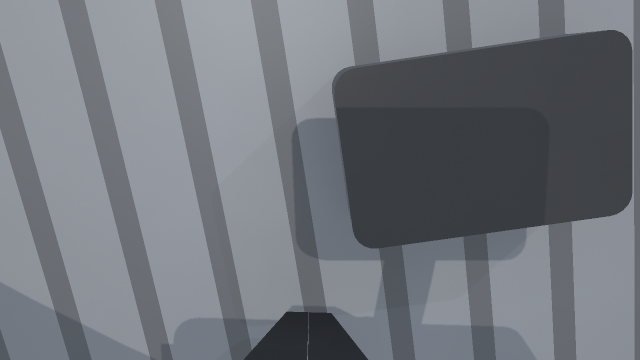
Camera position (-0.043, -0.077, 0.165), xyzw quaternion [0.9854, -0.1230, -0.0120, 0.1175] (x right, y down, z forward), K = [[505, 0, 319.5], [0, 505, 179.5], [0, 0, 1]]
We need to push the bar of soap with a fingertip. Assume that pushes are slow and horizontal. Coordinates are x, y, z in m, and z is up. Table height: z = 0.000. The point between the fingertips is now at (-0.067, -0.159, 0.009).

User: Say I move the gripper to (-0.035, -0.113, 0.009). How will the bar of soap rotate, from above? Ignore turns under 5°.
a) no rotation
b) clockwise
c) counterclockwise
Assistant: b
